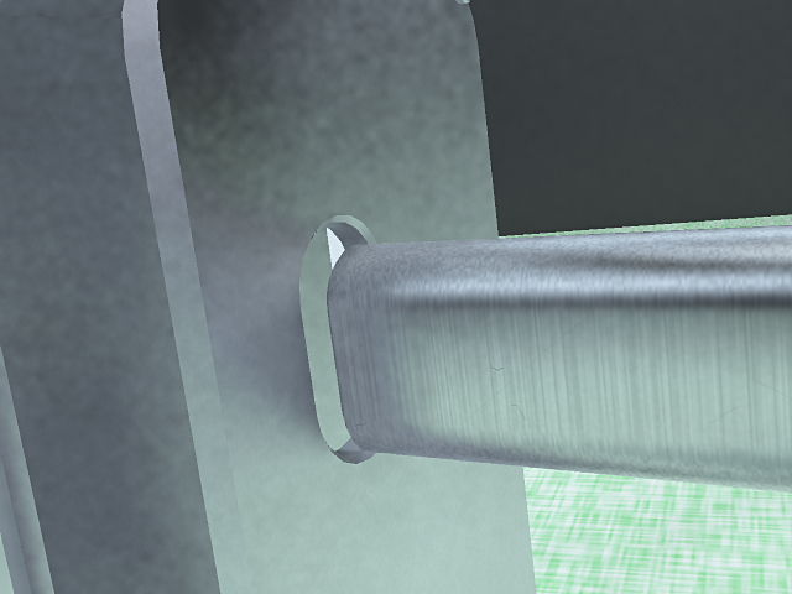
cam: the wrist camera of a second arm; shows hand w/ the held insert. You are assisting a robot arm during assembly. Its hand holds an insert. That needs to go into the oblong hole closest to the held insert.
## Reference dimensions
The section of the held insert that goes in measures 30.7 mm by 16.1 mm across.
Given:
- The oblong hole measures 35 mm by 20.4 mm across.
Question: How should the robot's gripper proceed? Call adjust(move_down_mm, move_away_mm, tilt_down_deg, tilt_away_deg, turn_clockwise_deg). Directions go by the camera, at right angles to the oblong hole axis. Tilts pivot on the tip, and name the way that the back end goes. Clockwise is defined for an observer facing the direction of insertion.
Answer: adjust(-1.2, -0.4, 0, 0, 0)
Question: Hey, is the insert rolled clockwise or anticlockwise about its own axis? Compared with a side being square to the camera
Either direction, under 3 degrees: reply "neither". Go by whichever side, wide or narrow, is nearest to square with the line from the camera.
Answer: anticlockwise
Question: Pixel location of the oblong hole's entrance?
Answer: (353, 340)
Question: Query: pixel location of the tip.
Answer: (361, 348)
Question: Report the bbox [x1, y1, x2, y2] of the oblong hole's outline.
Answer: [303, 221, 395, 456]
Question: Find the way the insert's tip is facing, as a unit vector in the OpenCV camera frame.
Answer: [-0.85, 0.01, 0.53]
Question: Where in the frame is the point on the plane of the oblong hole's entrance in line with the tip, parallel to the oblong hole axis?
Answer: (354, 348)
